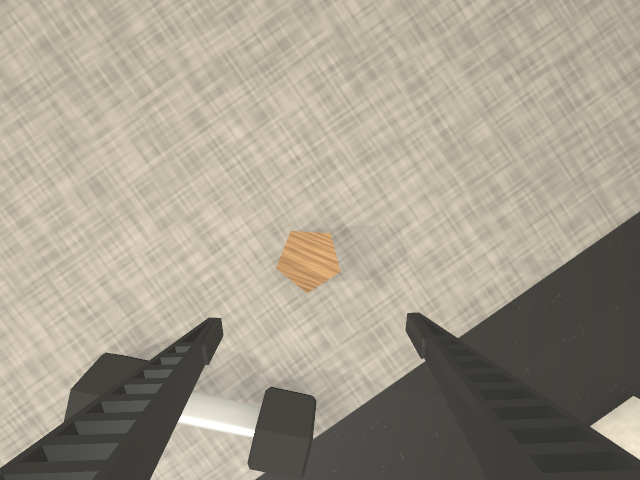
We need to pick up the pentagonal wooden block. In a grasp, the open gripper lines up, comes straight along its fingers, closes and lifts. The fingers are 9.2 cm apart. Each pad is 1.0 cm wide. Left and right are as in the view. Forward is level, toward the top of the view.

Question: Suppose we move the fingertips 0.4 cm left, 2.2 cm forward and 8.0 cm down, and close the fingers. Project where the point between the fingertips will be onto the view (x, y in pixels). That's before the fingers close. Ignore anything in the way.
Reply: (309, 262)

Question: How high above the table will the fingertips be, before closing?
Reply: 5.1 cm

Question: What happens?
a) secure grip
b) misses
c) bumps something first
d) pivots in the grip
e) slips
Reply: b

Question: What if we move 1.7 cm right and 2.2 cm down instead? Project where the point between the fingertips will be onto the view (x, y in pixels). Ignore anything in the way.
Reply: (343, 310)

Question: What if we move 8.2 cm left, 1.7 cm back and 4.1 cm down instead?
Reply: (188, 329)
